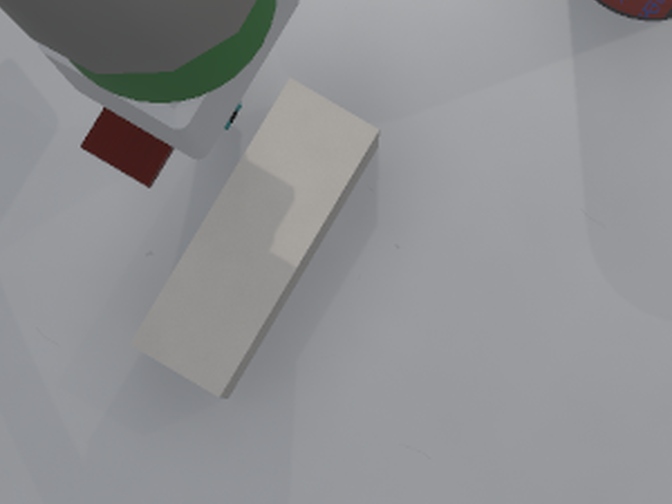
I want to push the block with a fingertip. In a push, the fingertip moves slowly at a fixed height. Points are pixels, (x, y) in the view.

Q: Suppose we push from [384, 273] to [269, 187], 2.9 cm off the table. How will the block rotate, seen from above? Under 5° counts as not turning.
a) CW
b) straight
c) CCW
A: c
